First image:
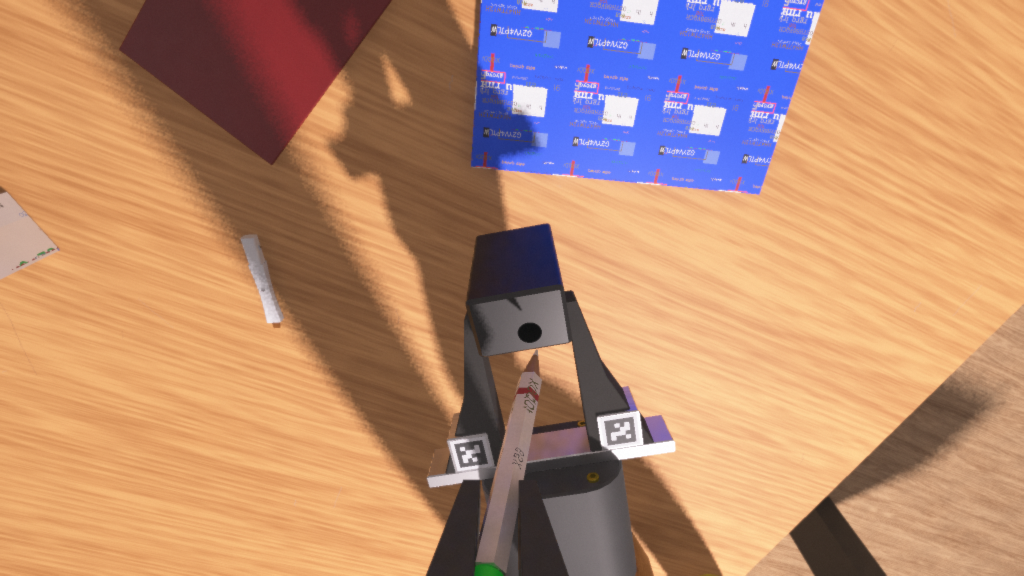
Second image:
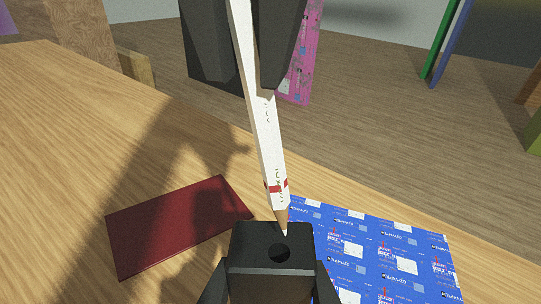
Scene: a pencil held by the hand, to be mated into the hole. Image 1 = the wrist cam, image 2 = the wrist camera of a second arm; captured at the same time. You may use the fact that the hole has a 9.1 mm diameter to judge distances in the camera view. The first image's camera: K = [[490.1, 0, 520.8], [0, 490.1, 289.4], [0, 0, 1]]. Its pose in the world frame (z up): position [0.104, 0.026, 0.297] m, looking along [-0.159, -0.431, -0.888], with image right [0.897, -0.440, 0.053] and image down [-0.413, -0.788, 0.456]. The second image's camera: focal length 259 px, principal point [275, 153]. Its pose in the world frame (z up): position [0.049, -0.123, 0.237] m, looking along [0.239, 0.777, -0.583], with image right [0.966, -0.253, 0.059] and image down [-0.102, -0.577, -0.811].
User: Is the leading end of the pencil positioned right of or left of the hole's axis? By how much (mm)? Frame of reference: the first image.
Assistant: Right, 2.0 mm
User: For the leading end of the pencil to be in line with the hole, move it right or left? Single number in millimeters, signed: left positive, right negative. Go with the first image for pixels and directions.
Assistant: 2.0
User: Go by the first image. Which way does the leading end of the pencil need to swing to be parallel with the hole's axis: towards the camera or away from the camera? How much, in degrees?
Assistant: Towards, 1°
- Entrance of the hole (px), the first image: [529, 332]
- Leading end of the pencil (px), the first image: [536, 350]
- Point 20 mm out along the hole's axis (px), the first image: [532, 365]
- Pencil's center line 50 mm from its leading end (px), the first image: [512, 458]
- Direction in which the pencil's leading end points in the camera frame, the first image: [0.15, -0.45, 0.88]
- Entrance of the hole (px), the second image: [279, 252]
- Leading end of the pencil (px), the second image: [285, 235]
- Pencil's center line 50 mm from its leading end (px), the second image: [263, 115]
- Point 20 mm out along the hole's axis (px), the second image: [281, 219]
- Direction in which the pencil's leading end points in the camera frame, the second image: [0.14, 0.83, 0.55]
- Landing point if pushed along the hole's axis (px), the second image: [283, 253]
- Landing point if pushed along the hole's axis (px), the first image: [535, 332]
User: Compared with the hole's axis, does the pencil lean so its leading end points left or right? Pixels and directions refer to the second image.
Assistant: Right
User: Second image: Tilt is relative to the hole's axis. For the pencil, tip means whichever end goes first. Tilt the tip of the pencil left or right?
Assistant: Left
